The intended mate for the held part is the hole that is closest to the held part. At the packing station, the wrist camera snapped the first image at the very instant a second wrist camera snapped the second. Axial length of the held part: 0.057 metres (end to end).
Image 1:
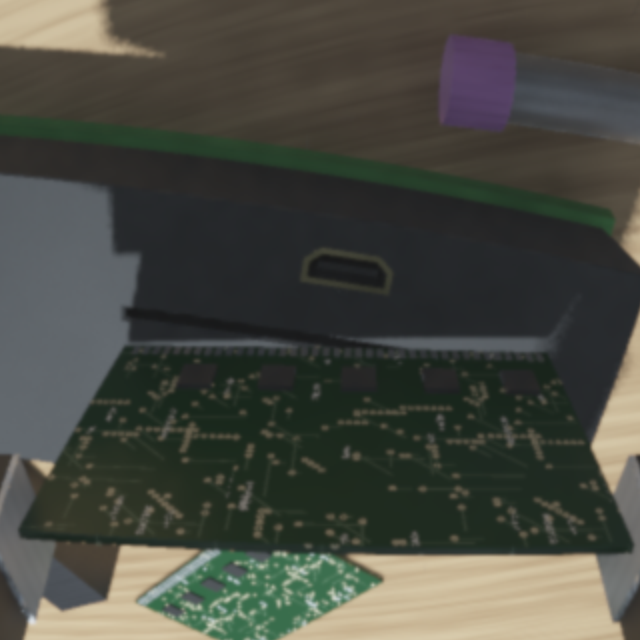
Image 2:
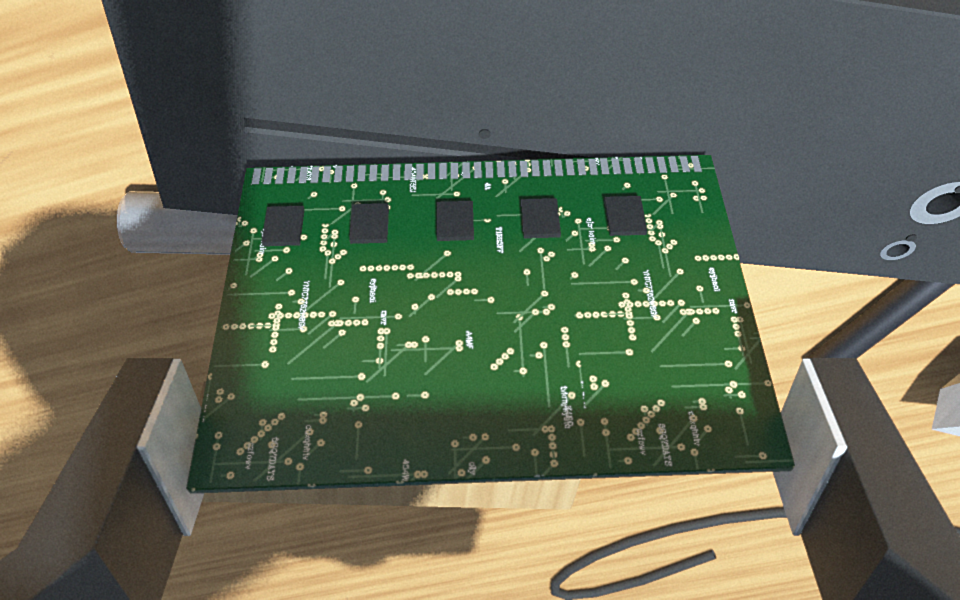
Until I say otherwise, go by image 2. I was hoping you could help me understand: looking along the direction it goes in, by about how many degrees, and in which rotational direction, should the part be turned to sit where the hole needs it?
9° clockwise

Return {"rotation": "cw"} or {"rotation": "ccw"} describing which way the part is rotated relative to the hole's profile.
{"rotation": "ccw"}

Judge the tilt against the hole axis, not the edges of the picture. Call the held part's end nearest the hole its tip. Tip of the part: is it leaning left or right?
Left.

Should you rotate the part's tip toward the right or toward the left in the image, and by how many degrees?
Toward the right, 2°
